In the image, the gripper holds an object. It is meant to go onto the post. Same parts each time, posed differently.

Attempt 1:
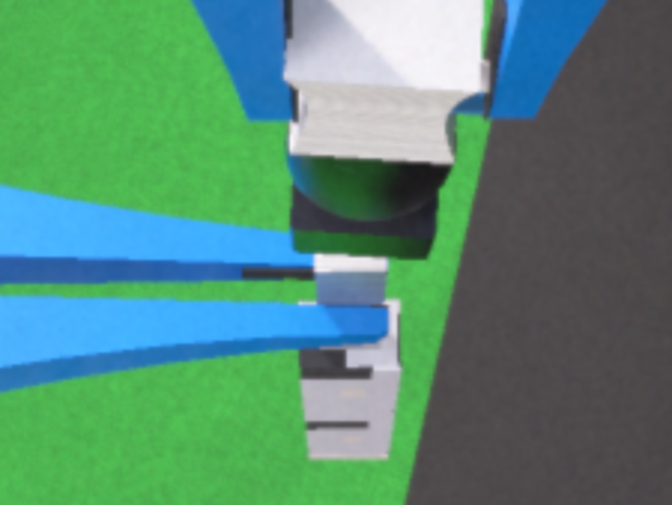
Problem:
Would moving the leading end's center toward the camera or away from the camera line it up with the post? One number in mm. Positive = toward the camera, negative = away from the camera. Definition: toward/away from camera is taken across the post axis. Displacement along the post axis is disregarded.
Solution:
-1.1

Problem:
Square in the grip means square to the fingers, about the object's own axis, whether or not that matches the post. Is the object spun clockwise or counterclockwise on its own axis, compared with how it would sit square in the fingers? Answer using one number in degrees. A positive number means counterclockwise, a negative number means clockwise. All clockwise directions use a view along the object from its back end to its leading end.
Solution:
-4

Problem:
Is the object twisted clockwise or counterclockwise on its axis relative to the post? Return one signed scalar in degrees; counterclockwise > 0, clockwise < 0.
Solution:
-4

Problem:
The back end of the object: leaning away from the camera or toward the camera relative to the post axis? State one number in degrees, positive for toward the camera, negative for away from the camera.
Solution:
6

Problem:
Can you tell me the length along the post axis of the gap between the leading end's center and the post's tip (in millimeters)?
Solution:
26.5 mm

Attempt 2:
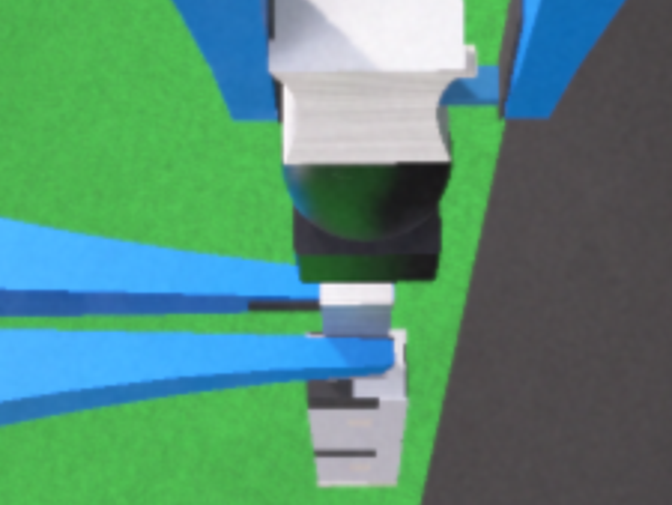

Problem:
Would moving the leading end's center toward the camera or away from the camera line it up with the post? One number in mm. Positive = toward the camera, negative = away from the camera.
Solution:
-1.0

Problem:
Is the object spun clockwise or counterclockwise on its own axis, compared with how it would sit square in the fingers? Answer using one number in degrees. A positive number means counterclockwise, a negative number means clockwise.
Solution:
0

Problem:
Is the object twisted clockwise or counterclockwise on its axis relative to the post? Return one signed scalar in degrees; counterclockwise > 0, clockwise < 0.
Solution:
0

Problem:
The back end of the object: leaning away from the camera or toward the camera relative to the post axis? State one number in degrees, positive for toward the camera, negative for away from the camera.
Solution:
2

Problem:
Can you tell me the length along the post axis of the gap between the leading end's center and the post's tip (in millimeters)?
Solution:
30.1 mm

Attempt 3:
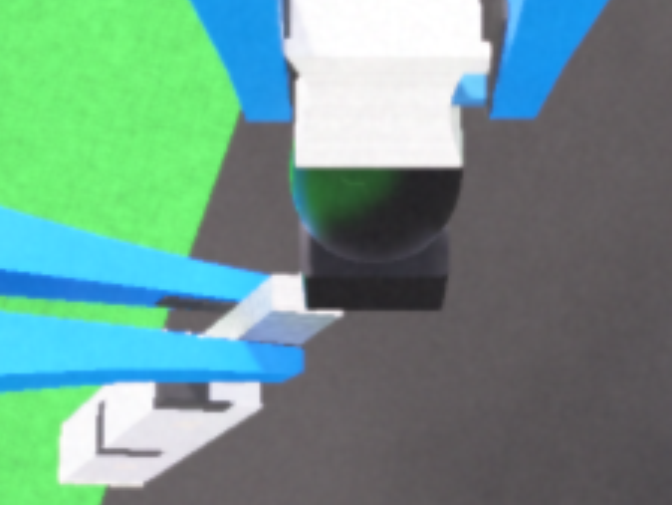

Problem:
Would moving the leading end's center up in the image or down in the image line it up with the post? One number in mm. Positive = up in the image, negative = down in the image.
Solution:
3.4

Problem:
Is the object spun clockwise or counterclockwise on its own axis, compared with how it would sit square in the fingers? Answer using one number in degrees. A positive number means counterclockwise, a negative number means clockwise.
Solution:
-1

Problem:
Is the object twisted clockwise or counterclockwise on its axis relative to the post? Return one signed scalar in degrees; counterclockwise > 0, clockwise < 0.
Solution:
-1

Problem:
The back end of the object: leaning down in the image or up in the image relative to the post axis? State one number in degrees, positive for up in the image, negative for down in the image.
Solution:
2

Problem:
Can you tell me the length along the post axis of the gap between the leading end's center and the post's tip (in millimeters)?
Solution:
30.4 mm

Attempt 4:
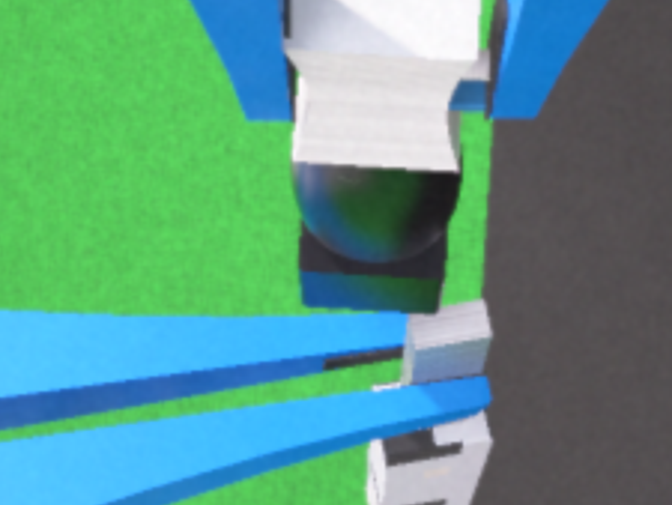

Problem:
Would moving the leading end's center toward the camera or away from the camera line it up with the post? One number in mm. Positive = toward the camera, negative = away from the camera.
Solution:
4.1

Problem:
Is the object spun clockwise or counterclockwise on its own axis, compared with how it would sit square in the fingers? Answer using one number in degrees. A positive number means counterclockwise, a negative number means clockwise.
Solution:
-4

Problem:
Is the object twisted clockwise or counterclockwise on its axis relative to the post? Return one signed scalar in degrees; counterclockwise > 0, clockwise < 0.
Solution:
-14

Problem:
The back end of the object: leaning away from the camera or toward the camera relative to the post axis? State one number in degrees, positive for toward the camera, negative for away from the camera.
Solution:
0

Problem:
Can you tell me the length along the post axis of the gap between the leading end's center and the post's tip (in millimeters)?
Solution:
11.3 mm

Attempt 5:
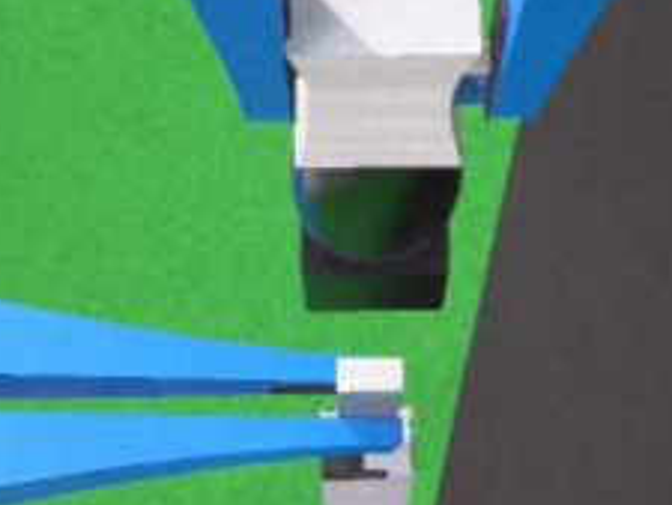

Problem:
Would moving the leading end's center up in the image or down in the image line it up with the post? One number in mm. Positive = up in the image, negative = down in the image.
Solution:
0.0

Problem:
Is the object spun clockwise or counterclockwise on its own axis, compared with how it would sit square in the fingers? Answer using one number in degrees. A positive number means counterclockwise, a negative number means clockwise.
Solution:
0

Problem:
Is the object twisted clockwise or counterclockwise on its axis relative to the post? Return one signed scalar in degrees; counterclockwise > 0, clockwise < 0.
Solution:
0

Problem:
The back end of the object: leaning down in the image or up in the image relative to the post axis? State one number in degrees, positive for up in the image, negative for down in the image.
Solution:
0

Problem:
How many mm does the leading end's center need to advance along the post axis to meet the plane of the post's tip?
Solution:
Can't tell exactly when looking along the axis: probably 45 to 76 mm. A look from the side would settle it.

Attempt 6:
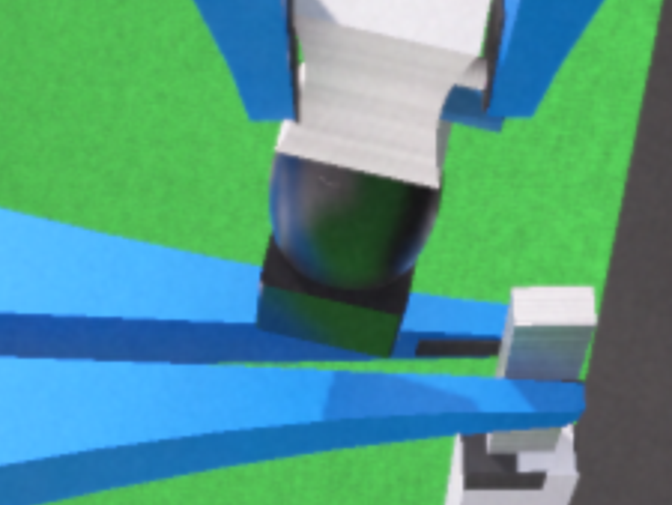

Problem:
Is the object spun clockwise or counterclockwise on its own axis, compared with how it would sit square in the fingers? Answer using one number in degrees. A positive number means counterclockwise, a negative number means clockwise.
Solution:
-13

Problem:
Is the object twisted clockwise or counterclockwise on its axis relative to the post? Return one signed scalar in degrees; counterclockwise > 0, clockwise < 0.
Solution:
-13

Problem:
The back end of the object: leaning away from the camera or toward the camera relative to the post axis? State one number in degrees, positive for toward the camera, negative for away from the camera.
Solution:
1

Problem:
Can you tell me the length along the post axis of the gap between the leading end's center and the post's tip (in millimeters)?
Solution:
1.1 mm

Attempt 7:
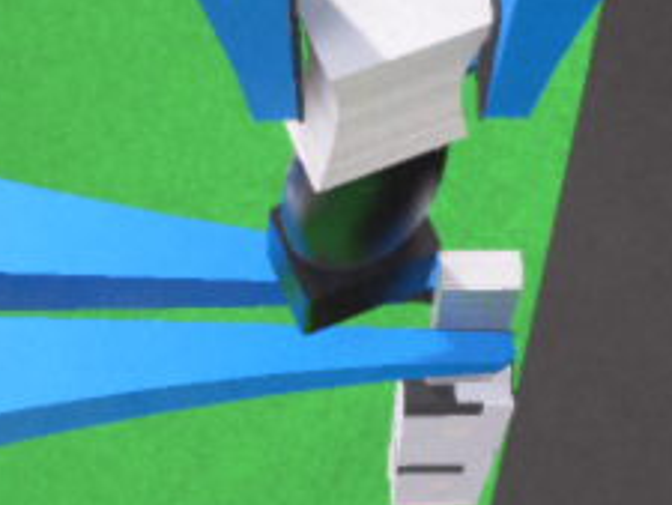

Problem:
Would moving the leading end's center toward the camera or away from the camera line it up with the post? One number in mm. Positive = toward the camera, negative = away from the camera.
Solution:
-3.0

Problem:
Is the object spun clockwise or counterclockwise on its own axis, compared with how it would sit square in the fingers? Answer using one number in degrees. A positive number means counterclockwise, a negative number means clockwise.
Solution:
23

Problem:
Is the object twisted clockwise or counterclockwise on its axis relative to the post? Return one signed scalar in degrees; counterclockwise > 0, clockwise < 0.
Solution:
23

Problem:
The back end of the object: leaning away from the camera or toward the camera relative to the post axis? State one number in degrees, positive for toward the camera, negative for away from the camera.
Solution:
-1

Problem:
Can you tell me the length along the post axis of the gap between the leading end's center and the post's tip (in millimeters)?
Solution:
2.9 mm

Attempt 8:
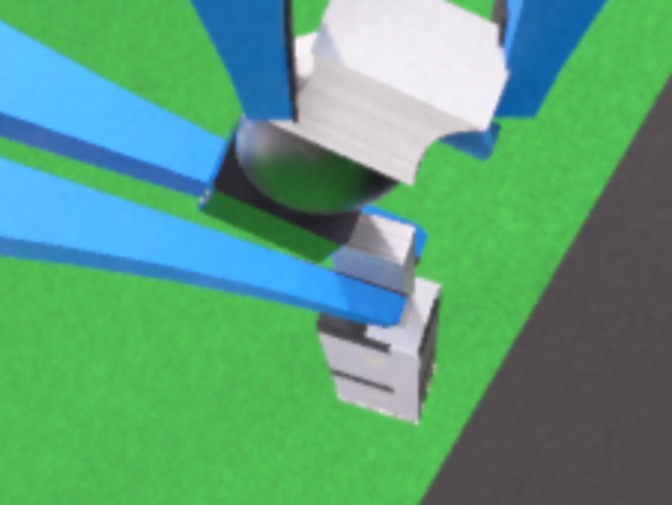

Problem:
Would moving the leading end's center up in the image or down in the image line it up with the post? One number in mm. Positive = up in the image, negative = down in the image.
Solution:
-4.5

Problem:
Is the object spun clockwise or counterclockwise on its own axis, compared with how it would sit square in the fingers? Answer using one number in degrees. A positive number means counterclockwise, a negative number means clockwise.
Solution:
-23

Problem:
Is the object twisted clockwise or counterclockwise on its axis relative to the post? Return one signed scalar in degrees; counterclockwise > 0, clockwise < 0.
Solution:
-4

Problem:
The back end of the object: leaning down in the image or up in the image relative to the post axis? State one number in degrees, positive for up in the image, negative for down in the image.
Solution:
-4

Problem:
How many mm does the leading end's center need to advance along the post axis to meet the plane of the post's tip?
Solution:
Can't tell exactly when looking along the axis: probably 0 to 17 mm. A look from the side would settle it.
